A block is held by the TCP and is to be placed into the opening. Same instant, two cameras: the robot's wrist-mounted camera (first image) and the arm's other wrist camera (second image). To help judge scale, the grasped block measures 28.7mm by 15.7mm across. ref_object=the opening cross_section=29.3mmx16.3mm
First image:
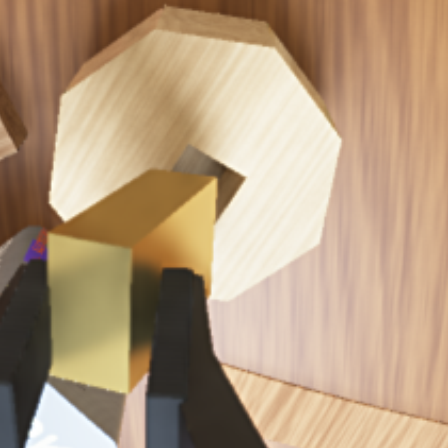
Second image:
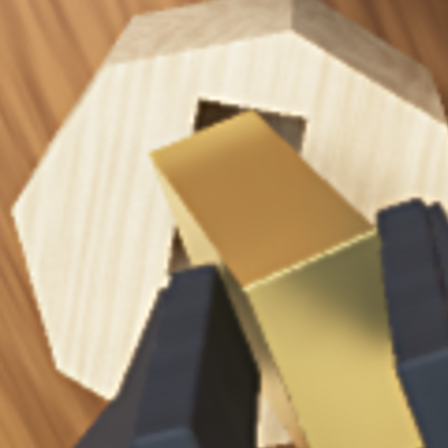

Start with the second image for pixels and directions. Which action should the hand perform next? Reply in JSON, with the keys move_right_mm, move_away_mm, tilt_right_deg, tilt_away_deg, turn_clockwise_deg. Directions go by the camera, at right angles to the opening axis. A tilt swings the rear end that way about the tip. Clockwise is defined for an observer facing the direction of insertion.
{"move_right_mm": -0.1, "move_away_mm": 1.2, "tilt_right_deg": -17, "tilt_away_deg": 3, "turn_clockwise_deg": 30}
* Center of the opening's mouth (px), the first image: [186, 208]
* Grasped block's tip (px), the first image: [181, 232]
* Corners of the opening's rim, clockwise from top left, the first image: [188, 143], [247, 177], [184, 269], [126, 238]
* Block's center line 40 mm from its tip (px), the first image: [110, 296]
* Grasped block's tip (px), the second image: [233, 219]
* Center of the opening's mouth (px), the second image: [235, 199]
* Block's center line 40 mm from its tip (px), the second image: [324, 331]
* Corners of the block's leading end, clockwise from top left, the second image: [147, 152], [251, 109], [316, 280], [216, 324]
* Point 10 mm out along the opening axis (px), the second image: [232, 223]
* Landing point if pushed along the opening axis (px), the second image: [237, 192]
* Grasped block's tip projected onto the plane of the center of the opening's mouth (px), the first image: [183, 212]
